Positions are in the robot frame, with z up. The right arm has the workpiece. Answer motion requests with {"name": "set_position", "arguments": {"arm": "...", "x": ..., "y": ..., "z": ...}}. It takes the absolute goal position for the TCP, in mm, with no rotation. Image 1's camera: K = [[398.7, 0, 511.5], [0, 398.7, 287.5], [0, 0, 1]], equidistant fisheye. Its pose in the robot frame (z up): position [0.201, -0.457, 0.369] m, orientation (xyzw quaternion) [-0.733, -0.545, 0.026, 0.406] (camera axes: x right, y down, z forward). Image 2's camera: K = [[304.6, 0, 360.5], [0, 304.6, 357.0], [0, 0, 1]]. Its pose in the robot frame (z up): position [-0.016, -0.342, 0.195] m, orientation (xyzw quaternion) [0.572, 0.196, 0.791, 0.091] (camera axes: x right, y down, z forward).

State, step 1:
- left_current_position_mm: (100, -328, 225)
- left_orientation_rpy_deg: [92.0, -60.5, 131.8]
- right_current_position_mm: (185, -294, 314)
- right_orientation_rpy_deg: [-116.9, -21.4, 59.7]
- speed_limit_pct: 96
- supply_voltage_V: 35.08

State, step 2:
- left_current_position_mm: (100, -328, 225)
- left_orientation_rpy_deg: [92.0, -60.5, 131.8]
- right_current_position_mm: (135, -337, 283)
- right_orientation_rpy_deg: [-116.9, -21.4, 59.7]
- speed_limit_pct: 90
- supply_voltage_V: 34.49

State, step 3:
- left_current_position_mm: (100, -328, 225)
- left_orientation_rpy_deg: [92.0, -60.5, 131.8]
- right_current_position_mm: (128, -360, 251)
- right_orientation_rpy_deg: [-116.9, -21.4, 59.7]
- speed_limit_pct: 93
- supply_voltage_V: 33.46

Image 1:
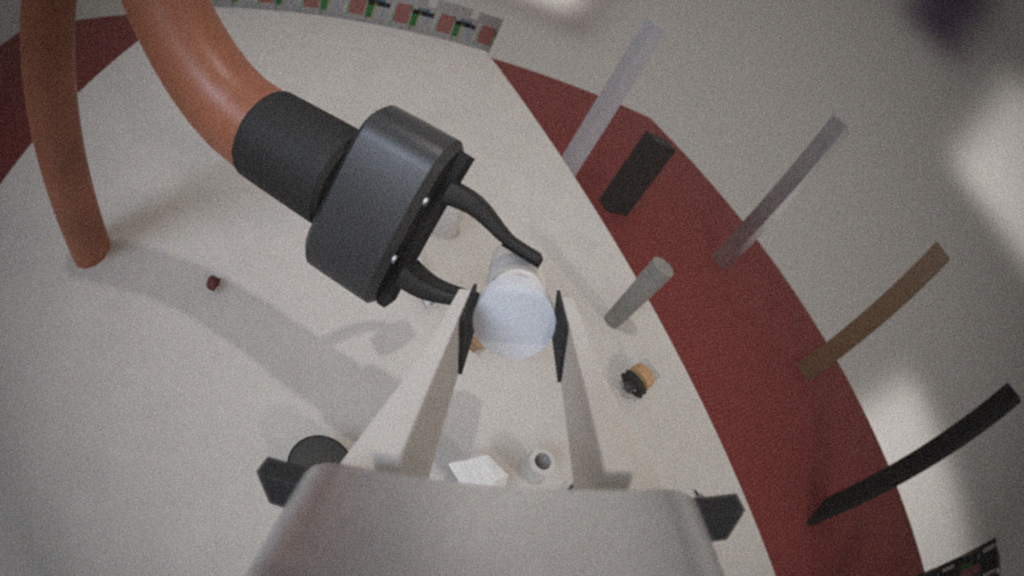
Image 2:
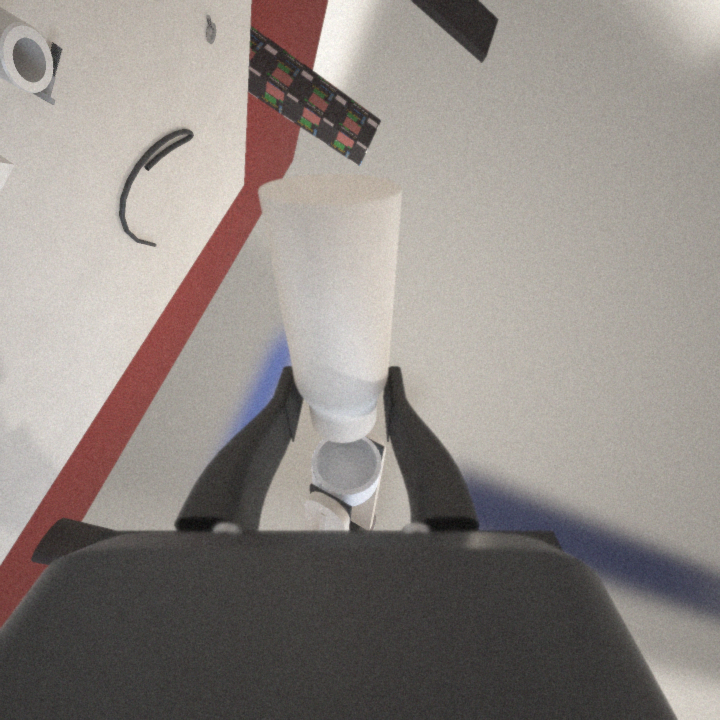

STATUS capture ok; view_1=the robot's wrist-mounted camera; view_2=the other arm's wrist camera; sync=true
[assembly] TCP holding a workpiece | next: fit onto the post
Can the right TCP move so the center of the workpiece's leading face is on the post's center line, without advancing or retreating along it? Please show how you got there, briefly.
Now at (128, -360, 251)
Move by (2, 1, 0)
x: 128 + 2 = 130
y: -360 + 1 = -359
z: 251 + 0 = 251
Answer: {"name": "set_position", "arguments": {"arm": "right", "x": 130, "y": -359, "z": 251}}
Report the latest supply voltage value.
33.46 V
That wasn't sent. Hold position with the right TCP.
{"name": "set_position", "arguments": {"arm": "right", "x": 128, "y": -360, "z": 251}}
